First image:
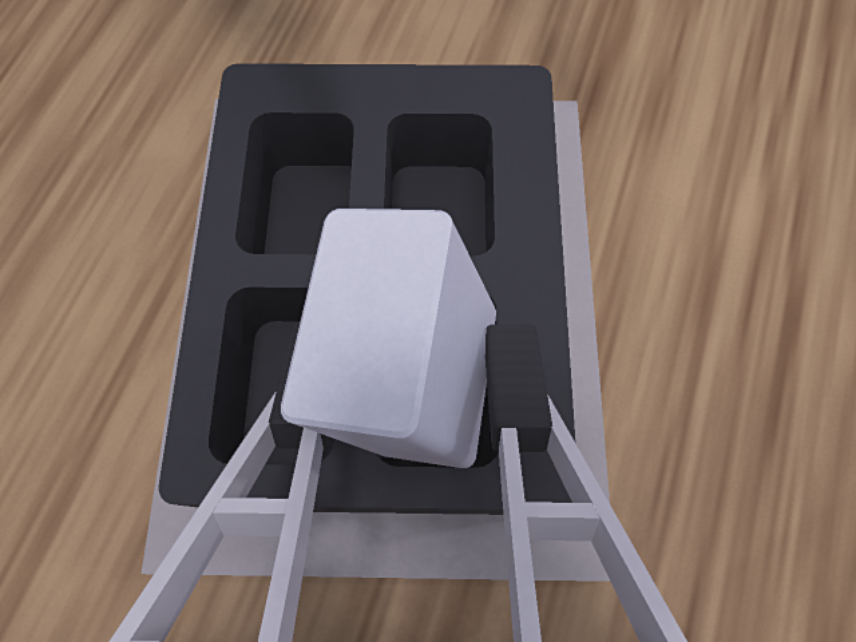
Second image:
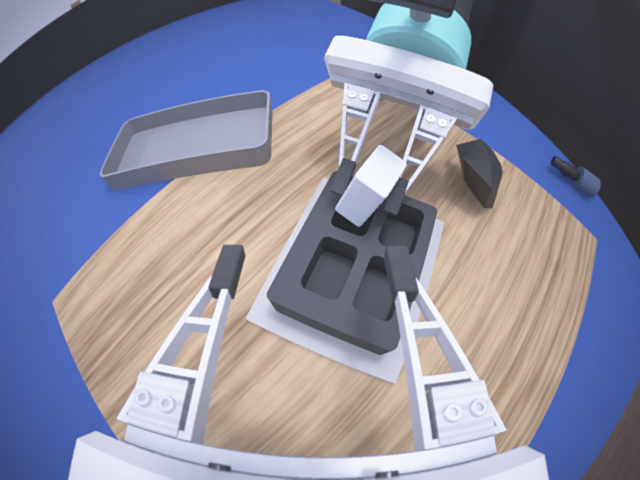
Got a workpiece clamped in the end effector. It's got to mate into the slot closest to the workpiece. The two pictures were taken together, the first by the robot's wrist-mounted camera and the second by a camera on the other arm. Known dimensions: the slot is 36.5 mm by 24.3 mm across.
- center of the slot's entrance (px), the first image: (437, 373)
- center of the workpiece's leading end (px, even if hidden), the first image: (437, 378)
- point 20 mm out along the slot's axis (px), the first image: (438, 344)
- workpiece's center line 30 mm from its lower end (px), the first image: (385, 330)
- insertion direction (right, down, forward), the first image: [0.01, 0.33, 0.94]
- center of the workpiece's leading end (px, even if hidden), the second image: (358, 202)
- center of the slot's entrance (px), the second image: (356, 209)
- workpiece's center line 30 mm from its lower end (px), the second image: (377, 176)
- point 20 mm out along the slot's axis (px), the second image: (360, 190)
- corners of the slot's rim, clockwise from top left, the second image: (349, 183), (382, 195), (364, 238), (328, 224)
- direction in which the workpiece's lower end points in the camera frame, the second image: [-0.23, 0.34, 0.91]
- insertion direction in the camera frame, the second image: [0.00, 0.45, 0.89]
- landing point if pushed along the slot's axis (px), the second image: (357, 206)
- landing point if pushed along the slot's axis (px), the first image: (437, 385)
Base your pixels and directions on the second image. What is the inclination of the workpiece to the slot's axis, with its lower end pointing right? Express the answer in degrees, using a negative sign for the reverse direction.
-15
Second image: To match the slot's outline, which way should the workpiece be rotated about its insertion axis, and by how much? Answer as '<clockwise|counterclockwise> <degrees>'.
counterclockwise 9
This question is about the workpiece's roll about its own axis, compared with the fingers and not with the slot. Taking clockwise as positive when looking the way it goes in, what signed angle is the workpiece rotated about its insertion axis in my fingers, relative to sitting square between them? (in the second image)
9°
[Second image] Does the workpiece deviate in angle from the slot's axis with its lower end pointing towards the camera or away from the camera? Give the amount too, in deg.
away, 3°
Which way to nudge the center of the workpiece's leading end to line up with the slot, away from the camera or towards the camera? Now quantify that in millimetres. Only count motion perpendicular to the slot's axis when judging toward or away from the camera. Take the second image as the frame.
towards, 2.3 mm
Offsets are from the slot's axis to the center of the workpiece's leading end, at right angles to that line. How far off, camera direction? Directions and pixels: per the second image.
2.3 mm too far from the camera.
